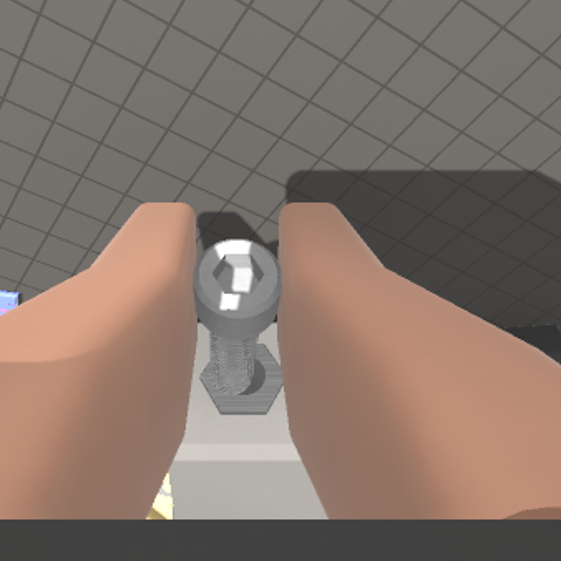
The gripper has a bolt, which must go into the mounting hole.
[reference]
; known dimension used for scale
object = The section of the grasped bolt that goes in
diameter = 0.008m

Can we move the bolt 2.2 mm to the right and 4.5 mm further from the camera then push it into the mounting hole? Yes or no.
No. Swing the bolt's rear end 11° further from the camera, pivoting on its tip. Then make that move, and slide it straight in.
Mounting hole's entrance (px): (243, 374)
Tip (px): (231, 373)
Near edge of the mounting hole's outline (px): (243, 395)
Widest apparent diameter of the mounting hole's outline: 45 px
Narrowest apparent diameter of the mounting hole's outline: 40 px
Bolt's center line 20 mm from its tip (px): (234, 325)
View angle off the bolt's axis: 21°
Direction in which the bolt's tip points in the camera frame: [-0.03, 0.66, 0.75]
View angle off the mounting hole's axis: 32°
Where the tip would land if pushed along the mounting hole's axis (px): (231, 395)
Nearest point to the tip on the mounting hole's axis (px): (243, 352)
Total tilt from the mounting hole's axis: 11°
